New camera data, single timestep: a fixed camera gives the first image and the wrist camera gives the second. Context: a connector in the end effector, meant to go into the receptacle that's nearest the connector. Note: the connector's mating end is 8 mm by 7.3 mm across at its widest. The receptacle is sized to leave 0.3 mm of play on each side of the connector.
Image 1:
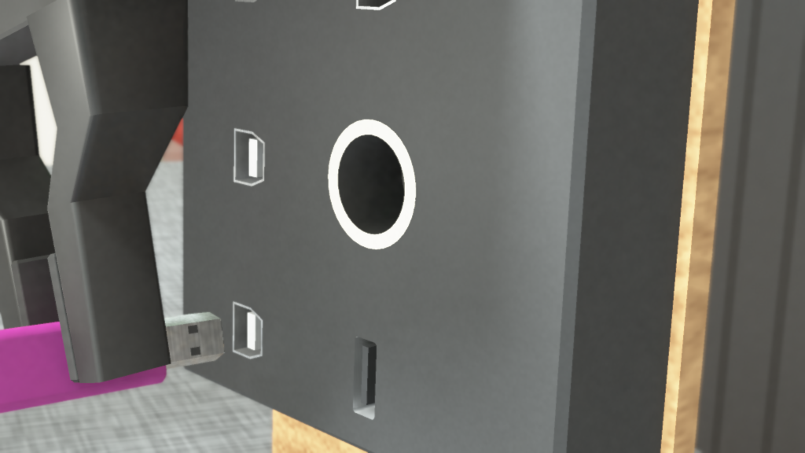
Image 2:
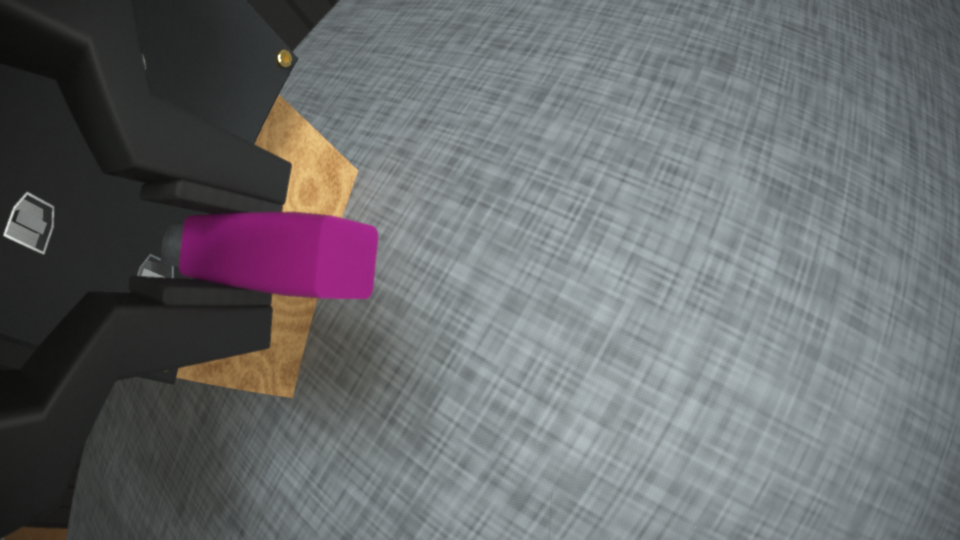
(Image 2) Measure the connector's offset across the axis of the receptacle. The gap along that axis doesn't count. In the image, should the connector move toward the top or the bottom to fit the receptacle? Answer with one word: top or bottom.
bottom

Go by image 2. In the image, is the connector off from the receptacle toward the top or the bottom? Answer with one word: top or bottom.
top

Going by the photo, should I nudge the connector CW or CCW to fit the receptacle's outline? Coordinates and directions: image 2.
Nudge it 16° CW.

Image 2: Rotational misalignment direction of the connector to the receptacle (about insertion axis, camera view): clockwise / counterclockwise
counterclockwise

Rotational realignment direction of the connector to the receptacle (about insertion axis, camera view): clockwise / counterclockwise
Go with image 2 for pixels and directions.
clockwise

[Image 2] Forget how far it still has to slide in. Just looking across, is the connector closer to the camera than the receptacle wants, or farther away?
closer

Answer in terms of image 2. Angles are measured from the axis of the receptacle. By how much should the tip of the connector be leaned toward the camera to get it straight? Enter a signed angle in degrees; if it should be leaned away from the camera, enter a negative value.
2°

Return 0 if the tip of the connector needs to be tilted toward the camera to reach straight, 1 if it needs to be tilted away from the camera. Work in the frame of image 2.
0

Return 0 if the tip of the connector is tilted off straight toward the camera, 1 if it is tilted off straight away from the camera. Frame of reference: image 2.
1
